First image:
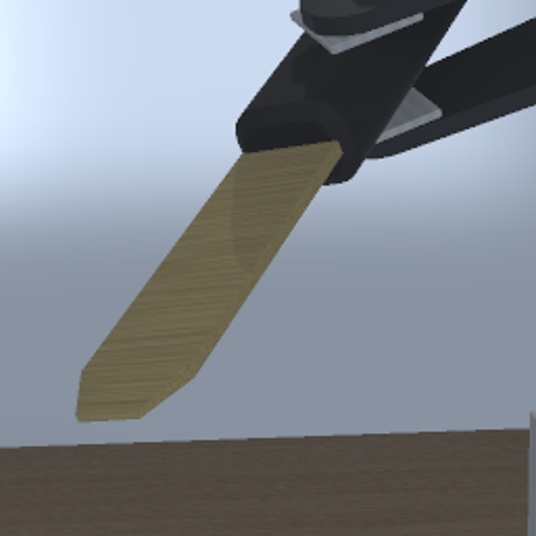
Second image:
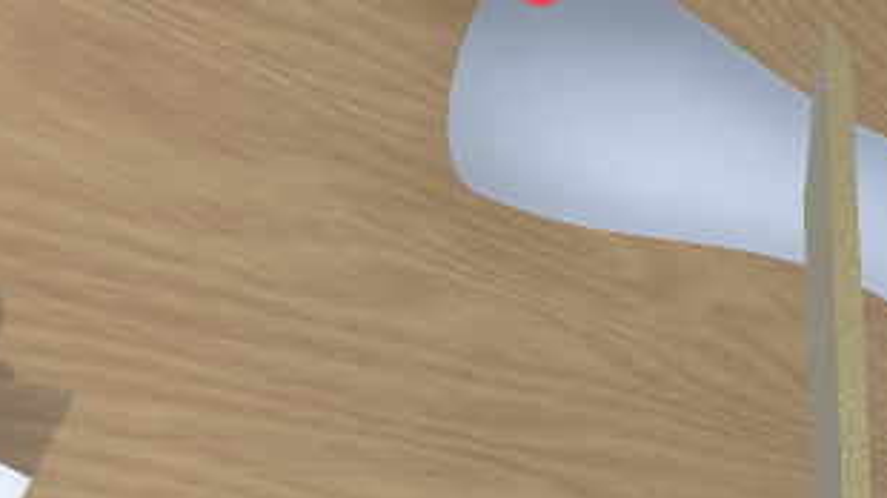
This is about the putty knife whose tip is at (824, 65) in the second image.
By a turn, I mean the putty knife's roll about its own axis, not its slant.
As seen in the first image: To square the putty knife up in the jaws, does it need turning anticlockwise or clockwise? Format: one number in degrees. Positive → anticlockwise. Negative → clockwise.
-9
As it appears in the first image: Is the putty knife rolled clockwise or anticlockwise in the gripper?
Anticlockwise
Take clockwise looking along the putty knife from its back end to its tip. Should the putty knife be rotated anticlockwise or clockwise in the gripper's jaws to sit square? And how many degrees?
Anticlockwise, 9 degrees
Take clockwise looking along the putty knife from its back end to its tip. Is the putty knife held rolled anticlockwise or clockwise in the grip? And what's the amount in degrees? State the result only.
Clockwise, 9 degrees
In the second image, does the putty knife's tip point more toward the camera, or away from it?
Away
